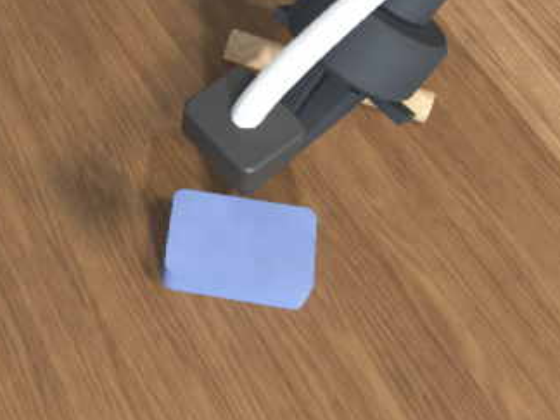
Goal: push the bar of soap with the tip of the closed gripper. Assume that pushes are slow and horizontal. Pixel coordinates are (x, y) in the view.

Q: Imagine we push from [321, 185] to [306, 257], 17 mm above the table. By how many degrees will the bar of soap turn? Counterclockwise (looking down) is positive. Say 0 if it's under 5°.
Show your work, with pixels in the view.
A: In the view, it goes mostly down.
The center of mass is at [238, 248].
The push's line passes right of the center of mass.
Pushing down, right of the center of mass, turns it clockwise.
Answer: -21
